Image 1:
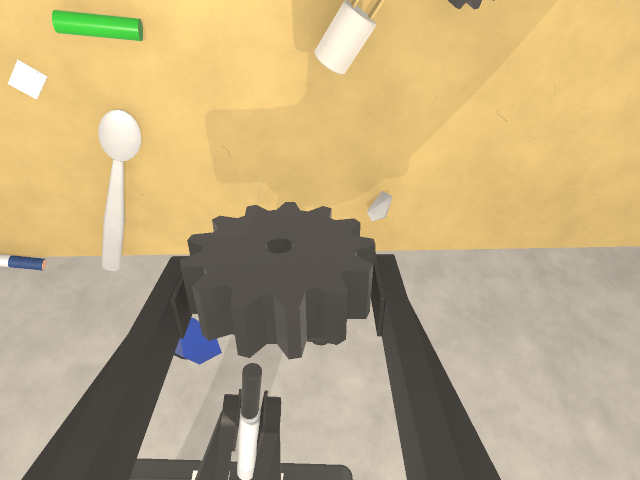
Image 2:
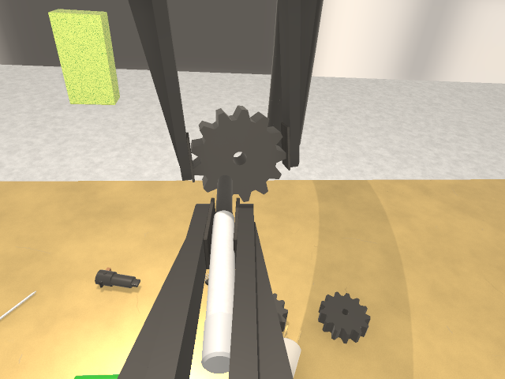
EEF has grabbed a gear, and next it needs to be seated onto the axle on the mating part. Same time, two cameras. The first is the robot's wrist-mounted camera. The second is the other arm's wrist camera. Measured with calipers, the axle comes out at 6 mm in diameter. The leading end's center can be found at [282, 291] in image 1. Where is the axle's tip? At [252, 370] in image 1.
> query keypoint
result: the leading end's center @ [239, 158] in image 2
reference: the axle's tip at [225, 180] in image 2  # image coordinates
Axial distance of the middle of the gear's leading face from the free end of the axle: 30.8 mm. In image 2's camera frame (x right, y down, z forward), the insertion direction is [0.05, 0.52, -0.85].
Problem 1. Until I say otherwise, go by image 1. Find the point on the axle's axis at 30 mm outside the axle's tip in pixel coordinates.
[256, 307]

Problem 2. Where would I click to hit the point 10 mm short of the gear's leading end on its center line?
[280, 260]

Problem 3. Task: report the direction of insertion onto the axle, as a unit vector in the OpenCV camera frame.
[-0.14, 0.75, 0.65]

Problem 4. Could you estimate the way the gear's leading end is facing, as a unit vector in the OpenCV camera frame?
[0.01, 0.85, 0.53]

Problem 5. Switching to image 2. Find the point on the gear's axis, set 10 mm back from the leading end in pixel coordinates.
[237, 153]

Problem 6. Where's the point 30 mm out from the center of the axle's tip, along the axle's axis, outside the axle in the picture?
[226, 150]

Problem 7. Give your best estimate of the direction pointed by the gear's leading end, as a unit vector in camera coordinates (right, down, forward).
[0.19, 0.37, -0.91]

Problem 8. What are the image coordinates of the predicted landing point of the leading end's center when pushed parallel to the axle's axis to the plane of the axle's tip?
[241, 191]

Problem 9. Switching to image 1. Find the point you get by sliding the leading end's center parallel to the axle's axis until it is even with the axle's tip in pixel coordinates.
[274, 356]

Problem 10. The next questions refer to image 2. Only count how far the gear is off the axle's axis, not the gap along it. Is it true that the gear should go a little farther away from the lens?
No

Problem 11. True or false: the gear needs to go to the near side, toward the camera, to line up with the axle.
True

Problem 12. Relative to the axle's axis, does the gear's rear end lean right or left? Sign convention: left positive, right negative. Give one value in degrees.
+7

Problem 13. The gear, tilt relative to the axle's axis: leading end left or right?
right

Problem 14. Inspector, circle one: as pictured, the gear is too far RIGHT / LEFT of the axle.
Right

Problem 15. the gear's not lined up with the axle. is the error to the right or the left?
to the right

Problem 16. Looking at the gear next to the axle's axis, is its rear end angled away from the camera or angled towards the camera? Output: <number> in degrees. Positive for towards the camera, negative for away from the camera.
-10

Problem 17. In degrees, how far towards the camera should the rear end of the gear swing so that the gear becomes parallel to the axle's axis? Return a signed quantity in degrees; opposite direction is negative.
+10
